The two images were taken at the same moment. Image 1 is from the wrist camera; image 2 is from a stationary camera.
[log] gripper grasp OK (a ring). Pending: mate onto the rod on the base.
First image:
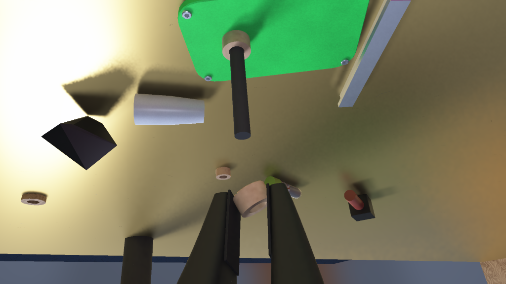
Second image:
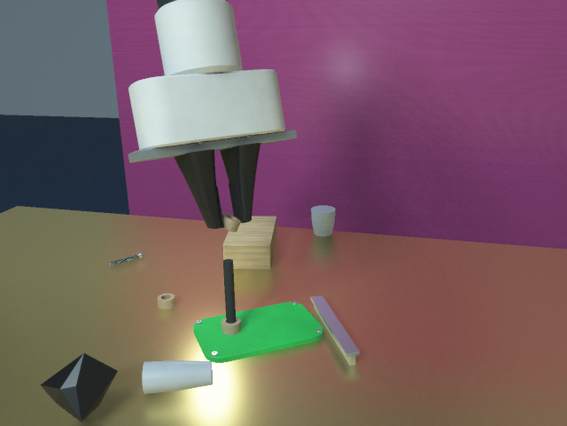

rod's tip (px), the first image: (242, 135)
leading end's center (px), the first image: (248, 190)
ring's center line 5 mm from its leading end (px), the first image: (254, 201)
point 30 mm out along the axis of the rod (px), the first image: (247, 204)
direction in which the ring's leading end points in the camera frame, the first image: [-0.50, -0.76, 0.41]
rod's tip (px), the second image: (228, 261)
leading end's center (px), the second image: (227, 227)
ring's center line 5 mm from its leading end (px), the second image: (230, 221)
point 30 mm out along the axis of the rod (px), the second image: (225, 220)
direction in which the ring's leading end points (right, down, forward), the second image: [-0.40, 0.90, 0.17]
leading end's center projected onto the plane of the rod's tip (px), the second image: (228, 261)
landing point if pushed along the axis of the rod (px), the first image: (244, 136)
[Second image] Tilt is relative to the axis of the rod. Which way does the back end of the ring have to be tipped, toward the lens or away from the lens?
Toward the lens
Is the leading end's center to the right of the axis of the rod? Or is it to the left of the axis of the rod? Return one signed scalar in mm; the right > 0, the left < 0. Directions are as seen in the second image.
1
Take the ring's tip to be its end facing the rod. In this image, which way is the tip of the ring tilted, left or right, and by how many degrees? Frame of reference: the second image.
Left, 25 degrees
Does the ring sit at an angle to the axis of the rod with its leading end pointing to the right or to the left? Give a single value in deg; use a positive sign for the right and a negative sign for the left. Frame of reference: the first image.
-26
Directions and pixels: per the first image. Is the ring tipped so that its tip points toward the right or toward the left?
Its tip points toward the left.
